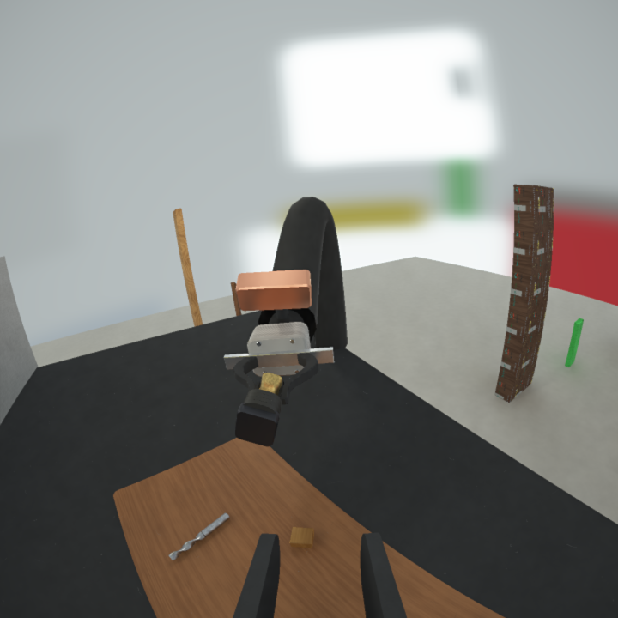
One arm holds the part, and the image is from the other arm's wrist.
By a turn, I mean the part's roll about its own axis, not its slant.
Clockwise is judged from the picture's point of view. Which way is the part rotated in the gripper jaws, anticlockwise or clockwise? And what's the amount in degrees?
Clockwise, 19°
